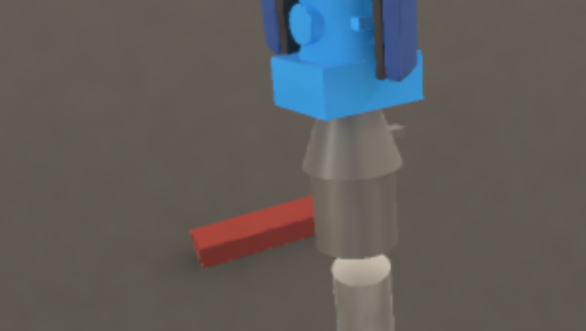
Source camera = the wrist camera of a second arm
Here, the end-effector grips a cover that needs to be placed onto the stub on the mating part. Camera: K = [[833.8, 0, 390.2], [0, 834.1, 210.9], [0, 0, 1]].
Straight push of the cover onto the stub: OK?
Not yet. Tilt the cover's back end 14 deg nearer to the camera, pivoting on its lower end. Shift the cover 0.06 cm to the right and 0.20 cm further from the camera. Then push it straight on.
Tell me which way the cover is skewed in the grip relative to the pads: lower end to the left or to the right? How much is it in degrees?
7 deg right
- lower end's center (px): [357, 243]
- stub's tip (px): [361, 267]
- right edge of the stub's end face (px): [390, 265]
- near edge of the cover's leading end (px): [358, 259]
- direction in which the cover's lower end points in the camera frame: [0.04, 0.93, 0.35]
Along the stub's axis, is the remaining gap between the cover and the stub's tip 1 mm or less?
no
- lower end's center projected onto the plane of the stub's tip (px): [359, 272]
